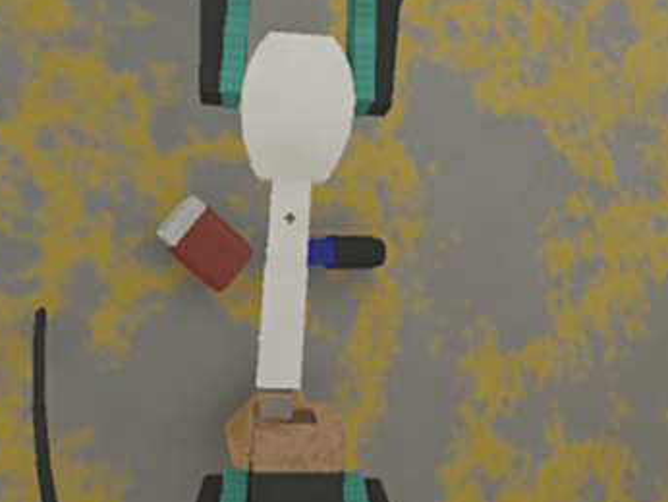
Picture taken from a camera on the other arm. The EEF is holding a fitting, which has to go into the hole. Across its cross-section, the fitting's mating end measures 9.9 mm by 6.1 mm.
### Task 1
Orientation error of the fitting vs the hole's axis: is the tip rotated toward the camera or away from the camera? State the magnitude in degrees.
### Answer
0 deg
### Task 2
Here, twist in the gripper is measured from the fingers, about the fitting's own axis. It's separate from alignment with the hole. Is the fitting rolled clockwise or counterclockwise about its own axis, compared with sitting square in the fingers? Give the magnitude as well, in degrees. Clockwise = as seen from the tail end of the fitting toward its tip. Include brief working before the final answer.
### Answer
Across its tip, its midline runs from x=261, y=412 to x=290, y=413
Square in the fingers, that would run from x=261, y=412 to x=290, y=412
So it's rolled about 2° clockwise
Answer: clockwise, 2 deg
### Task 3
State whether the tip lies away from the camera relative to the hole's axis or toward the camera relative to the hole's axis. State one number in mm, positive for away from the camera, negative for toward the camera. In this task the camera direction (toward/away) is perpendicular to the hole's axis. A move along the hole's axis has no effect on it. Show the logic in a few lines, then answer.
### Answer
Tip at x=275, y=412, hole at x=297, y=415
Gap along the axis ≈ 0.9 mm
Pushed straight in, it lands at x=275, y=417
Its miss has a component of 2.5 px toward the camera
Scale that way ≈ 1.38 px/mm
Offset = 2.5 / 1.38 = 1.8 mm
Answer: -1.8
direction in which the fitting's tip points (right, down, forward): [-0.05, 0.98, -0.20]
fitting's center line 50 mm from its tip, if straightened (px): x=289, y=162
